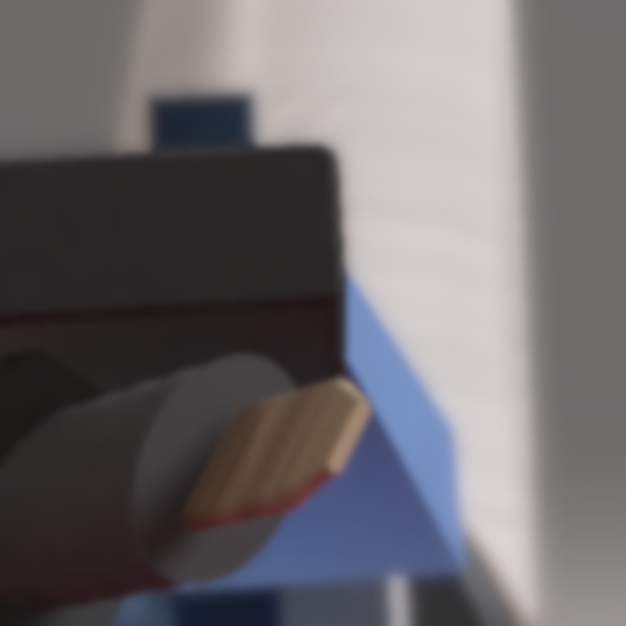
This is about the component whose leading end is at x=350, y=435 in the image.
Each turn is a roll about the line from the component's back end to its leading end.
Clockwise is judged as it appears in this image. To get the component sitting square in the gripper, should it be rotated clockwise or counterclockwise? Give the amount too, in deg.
counterclockwise, 31°

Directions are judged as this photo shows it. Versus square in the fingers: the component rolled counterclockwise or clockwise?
clockwise

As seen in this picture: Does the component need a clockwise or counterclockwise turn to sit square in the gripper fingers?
counterclockwise
